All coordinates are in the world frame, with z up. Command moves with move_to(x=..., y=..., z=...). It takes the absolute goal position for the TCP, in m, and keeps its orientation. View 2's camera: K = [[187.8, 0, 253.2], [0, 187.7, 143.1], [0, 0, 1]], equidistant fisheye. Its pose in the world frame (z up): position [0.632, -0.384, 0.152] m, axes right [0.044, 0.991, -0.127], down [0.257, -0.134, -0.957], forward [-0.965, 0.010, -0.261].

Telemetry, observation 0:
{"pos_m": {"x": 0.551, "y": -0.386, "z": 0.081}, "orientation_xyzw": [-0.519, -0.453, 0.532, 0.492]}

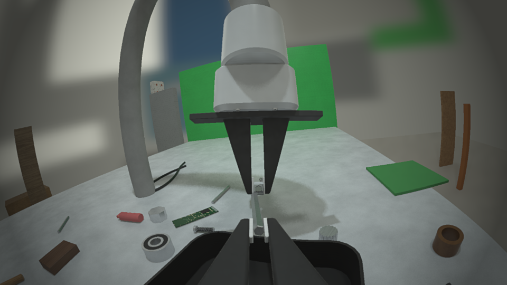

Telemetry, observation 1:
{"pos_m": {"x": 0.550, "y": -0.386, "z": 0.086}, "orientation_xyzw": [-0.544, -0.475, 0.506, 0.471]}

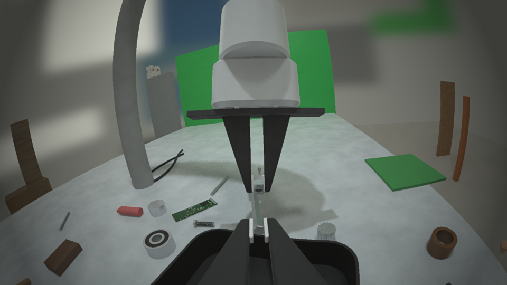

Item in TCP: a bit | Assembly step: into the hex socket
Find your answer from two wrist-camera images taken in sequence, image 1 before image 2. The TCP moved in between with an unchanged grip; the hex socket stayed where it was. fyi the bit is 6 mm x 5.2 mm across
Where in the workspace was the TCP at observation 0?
{"x": 0.551, "y": -0.386, "z": 0.081}
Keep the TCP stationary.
move_to(x=0.550, y=-0.386, z=0.086)
